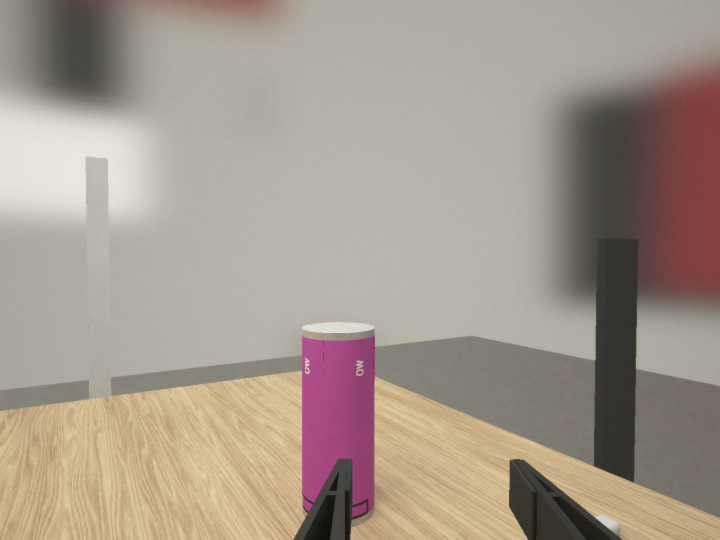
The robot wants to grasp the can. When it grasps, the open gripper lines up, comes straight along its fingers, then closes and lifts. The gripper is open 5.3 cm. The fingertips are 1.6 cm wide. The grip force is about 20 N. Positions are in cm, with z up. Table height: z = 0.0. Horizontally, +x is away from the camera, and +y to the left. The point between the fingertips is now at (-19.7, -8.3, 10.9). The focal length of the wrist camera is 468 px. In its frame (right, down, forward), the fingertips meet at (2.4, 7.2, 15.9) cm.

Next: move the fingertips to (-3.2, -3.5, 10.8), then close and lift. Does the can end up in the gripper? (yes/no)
no

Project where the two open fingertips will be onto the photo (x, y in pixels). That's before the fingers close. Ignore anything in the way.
(287, 368) and (364, 368)
